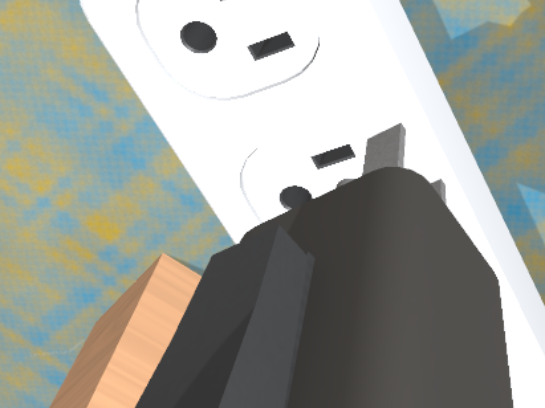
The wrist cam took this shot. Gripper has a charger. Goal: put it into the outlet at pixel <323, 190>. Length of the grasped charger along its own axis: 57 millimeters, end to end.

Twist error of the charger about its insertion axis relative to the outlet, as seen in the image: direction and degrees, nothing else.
counterclockwise 8°
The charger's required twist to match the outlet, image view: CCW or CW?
CW
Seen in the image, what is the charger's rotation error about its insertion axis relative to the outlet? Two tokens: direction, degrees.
anticlockwise 8
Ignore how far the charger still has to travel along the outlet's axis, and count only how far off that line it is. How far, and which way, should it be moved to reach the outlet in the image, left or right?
9.4 mm left
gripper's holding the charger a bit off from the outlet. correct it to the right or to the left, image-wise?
to the left
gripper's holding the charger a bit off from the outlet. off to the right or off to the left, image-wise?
to the right
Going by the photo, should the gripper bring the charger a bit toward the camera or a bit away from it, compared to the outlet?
A bit away from the camera, 16.9 mm.
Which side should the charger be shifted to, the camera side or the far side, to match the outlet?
The far side, 16.9 mm.
